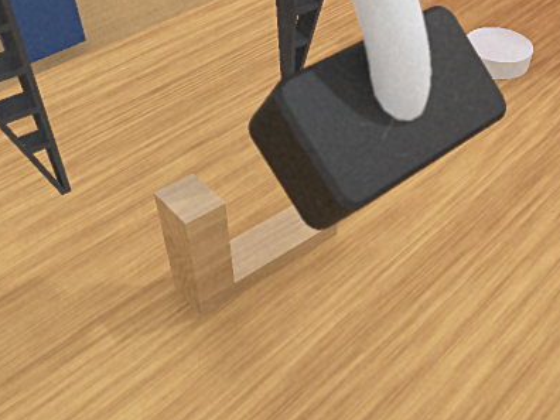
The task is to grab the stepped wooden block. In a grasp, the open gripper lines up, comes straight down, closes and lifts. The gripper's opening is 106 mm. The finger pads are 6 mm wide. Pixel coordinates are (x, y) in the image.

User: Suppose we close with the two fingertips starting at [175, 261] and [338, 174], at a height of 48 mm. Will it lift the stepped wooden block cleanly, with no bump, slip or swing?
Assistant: Yes
